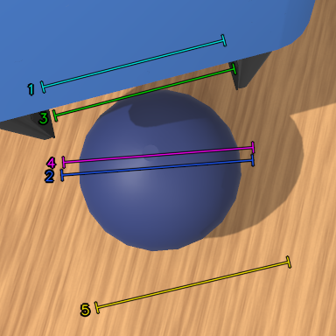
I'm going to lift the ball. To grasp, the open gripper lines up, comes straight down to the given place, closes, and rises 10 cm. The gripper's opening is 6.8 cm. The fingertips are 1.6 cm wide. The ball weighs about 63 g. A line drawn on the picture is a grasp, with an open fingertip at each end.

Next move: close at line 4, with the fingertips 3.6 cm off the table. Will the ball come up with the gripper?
Yes.
